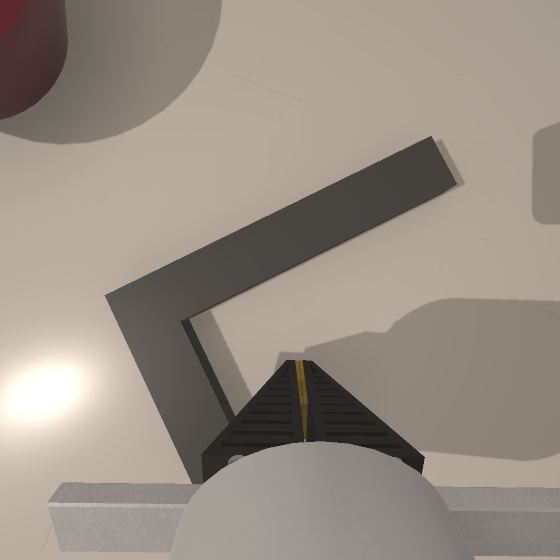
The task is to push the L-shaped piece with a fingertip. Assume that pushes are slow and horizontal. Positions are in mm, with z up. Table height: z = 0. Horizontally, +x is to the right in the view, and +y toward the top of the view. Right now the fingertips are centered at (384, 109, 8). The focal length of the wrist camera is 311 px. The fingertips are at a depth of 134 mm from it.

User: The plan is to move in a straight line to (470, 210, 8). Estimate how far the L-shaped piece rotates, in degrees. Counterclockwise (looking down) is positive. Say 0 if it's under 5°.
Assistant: 0
